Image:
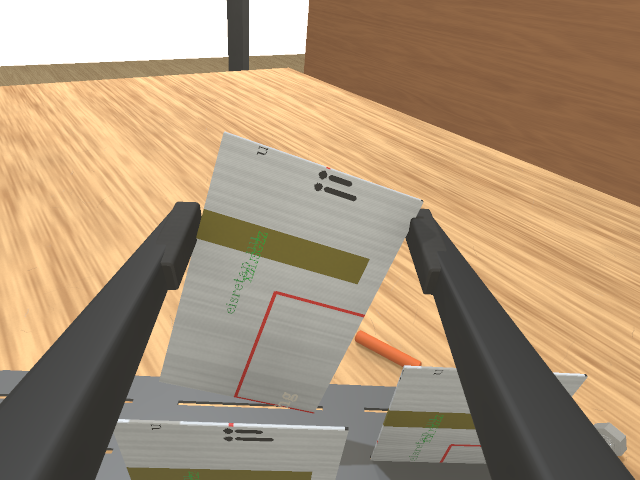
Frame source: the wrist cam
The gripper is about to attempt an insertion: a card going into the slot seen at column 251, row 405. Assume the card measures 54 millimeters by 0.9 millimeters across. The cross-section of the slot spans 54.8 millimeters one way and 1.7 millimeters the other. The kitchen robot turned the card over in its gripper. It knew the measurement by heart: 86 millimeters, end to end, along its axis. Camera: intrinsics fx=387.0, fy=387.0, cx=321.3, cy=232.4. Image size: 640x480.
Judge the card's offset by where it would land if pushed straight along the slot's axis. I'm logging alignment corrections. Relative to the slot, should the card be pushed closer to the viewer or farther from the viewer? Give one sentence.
It should be pushed farther from the viewer.
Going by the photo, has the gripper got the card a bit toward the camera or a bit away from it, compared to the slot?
A bit toward the camera, 6.6 mm.
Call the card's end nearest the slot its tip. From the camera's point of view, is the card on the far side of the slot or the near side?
The near side
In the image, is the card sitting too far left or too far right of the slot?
Left
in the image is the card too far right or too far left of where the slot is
too far left
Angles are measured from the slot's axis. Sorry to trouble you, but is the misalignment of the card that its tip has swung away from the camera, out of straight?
No
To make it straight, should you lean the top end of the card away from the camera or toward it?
toward
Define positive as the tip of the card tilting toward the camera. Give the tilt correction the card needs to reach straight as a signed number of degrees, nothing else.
-6
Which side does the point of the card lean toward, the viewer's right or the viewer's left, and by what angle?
The viewer's left, 16°
